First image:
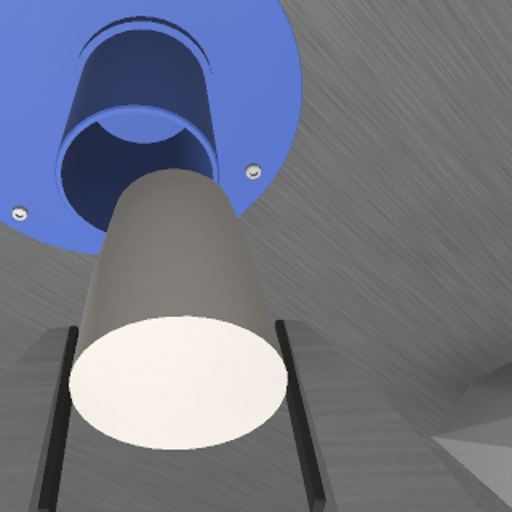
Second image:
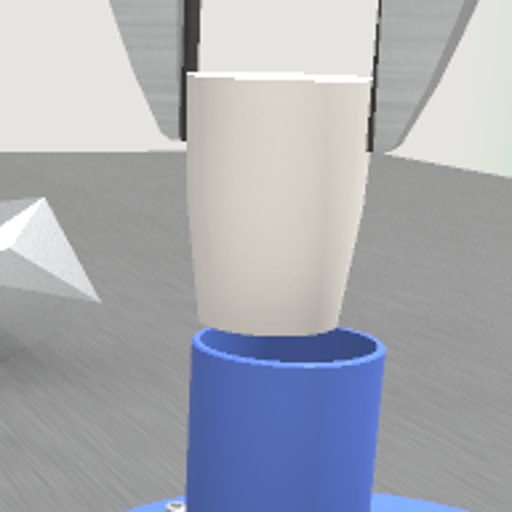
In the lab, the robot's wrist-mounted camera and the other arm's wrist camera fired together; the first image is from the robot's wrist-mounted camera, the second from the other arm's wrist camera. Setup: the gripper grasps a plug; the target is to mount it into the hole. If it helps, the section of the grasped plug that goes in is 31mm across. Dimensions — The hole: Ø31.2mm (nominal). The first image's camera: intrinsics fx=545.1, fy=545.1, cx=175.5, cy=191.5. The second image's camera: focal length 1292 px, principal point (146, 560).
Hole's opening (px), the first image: (137, 180)
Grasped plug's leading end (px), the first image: (173, 218)
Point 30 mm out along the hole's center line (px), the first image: (130, 285)
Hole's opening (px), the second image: (288, 341)
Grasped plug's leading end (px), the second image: (267, 321)
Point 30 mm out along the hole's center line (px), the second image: (300, 163)
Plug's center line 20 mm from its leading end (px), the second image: (274, 209)
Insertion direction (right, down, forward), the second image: [-0.02, 0.92, 0.38]
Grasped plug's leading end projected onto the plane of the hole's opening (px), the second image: (267, 326)
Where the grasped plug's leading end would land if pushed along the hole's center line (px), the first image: (173, 215)
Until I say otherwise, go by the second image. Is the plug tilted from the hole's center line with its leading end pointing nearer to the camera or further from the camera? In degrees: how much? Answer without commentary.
0.0°
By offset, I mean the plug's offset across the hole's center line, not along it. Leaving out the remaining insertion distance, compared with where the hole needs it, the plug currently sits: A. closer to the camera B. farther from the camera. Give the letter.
B
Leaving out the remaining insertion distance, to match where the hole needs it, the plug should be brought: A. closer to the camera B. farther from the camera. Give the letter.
A
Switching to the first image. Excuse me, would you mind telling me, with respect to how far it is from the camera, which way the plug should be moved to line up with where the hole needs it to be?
Nearer the camera
